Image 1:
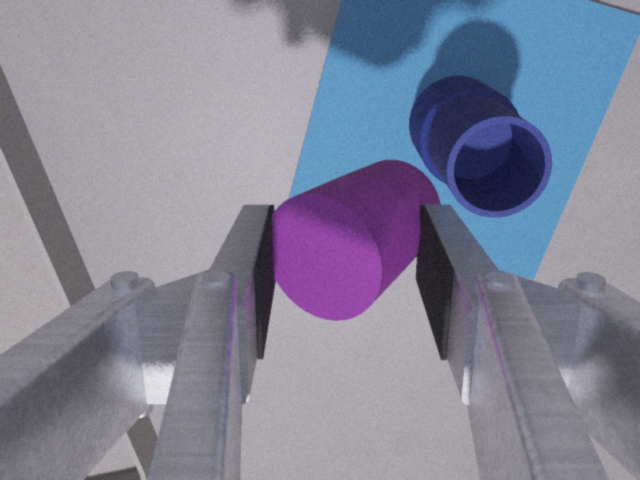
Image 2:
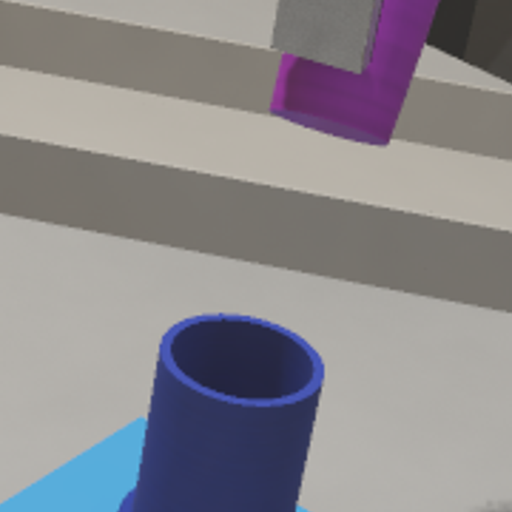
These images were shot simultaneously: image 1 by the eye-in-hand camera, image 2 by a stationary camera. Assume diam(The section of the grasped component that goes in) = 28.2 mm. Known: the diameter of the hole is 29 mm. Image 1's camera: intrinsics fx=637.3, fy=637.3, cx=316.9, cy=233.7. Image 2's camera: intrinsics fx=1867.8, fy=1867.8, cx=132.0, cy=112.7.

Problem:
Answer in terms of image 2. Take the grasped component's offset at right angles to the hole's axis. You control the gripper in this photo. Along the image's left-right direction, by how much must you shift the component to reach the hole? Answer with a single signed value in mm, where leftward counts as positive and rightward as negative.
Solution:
+8.3 mm

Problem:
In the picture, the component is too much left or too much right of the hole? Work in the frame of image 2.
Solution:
Too much right

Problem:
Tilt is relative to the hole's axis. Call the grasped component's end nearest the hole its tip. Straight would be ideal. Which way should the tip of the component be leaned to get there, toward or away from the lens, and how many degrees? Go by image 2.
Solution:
Away from the lens, 31°

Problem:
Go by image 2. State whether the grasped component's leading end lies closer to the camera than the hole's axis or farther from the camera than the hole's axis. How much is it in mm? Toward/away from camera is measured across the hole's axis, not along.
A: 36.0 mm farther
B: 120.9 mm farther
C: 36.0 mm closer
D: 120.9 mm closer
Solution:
A

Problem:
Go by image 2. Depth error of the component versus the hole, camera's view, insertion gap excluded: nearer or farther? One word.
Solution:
farther

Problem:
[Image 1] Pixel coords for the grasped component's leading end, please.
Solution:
(395, 206)

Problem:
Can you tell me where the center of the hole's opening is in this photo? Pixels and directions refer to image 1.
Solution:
(499, 168)

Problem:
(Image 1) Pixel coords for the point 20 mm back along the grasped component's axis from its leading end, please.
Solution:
(359, 231)

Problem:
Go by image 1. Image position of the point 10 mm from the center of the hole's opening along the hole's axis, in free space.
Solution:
(507, 177)

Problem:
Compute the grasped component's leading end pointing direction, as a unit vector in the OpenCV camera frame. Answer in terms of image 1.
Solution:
[0.53, -0.33, 0.78]

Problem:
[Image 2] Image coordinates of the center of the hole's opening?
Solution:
(242, 358)

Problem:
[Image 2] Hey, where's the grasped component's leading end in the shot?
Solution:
(328, 127)

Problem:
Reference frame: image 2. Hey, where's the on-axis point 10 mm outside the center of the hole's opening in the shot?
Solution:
(250, 315)

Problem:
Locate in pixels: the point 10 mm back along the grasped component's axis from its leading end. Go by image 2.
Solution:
(342, 82)

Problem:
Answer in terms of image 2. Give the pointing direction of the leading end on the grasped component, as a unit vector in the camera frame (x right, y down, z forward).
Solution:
[-0.29, 0.95, -0.09]

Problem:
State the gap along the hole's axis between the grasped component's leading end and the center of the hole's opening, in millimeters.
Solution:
37.0

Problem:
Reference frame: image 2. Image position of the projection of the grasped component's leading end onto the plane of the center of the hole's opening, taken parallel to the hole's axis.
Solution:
(298, 279)

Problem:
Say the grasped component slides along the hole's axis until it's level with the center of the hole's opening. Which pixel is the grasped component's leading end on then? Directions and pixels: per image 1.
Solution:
(383, 169)
